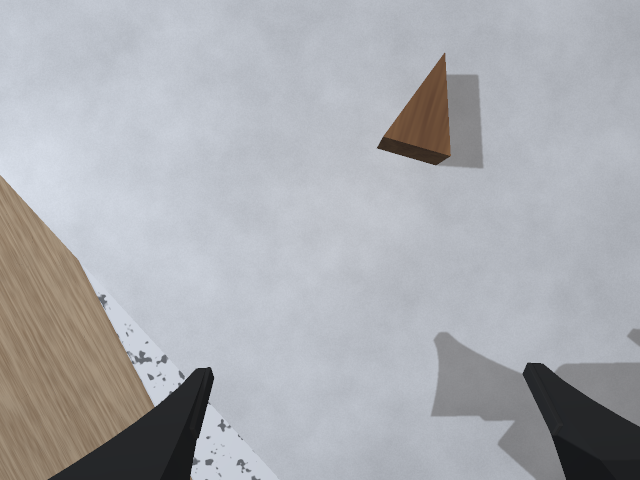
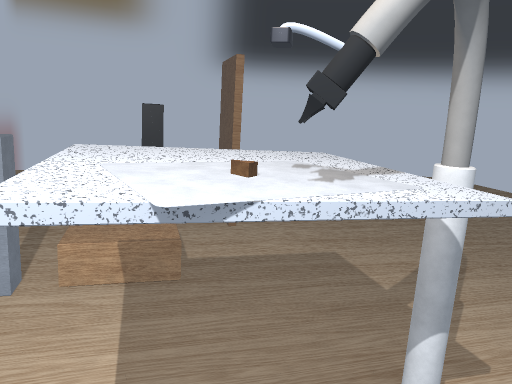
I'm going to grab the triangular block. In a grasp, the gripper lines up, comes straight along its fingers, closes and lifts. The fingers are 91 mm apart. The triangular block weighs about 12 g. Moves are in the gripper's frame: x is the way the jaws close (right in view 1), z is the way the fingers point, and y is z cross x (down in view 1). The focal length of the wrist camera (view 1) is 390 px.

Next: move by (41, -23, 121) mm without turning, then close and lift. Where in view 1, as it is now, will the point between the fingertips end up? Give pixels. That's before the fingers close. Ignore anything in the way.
(427, 136)

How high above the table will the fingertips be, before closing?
15 mm

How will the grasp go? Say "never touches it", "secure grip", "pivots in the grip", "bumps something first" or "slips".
secure grip
